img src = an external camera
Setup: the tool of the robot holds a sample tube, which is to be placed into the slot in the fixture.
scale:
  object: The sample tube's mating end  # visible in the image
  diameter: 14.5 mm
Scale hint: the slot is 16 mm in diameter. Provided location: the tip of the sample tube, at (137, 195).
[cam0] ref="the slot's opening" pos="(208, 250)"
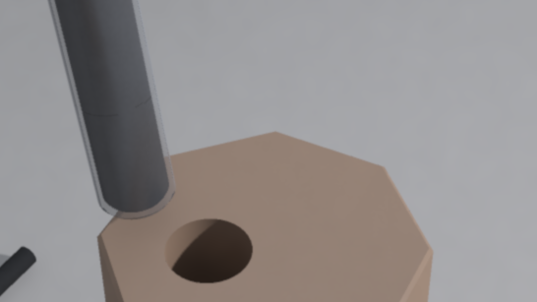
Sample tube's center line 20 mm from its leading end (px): (118, 110)
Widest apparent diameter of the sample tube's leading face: 71 px
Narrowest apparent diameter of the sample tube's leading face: 45 px
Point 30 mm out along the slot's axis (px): (202, 127)
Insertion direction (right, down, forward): [-0.02, 0.75, 0.67]
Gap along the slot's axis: 4 mm
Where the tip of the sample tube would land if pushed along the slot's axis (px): (138, 210)

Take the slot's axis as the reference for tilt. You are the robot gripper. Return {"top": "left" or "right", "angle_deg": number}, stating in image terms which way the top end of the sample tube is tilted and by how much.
{"top": "left", "angle_deg": 5}

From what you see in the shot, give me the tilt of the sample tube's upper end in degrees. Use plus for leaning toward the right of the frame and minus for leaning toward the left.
-5°

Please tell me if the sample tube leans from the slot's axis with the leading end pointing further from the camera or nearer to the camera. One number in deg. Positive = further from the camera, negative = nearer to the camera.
-4

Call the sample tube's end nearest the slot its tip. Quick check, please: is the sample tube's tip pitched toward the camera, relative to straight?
Yes

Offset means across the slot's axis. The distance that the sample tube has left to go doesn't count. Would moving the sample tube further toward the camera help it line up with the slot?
Yes

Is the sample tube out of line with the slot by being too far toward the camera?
No

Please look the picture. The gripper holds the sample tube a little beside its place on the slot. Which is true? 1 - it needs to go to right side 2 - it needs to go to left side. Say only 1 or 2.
1

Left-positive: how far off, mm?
12 mm
